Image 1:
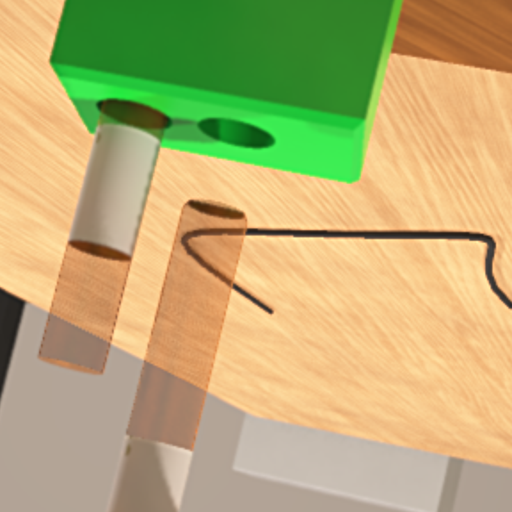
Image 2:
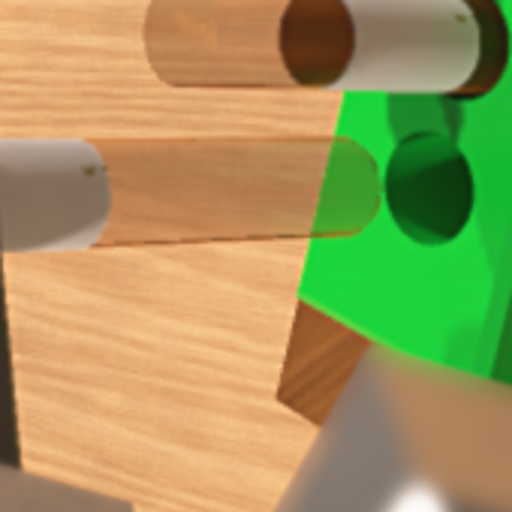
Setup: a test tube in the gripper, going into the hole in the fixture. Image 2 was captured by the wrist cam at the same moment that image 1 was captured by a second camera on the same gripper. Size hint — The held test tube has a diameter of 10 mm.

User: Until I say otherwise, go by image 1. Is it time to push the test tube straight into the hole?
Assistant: Yes. It's lined up and straight, so slide it straight in.
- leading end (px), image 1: [216, 209]
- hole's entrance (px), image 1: [236, 133]
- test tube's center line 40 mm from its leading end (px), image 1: [152, 472]
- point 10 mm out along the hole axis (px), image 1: [220, 197]
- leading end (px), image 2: [347, 186]
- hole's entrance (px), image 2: [428, 188]
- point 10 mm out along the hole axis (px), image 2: [361, 189]
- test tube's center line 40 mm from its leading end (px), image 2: [38, 194]
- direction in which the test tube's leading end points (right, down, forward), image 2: [0.83, 0.07, 0.56]
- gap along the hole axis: 11.7 mm
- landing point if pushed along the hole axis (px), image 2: [425, 184]
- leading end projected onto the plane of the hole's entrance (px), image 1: [234, 134]
